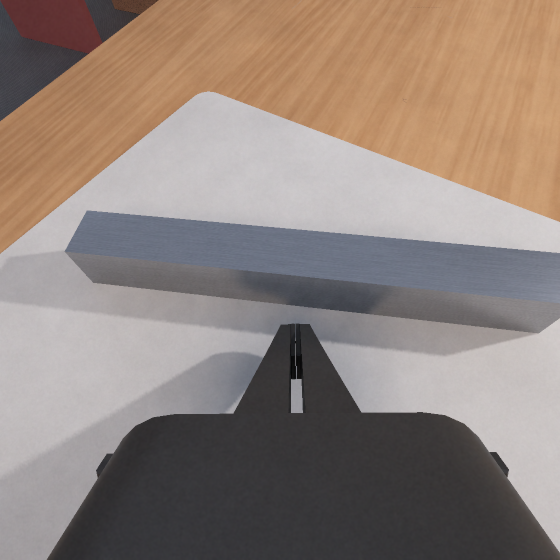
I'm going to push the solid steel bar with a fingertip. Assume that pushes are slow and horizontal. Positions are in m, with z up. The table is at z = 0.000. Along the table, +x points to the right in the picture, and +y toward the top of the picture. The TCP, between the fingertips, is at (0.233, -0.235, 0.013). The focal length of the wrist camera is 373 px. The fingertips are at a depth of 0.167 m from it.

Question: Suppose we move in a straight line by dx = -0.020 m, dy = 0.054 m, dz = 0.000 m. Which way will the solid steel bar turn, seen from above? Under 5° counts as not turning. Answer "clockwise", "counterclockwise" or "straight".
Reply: clockwise
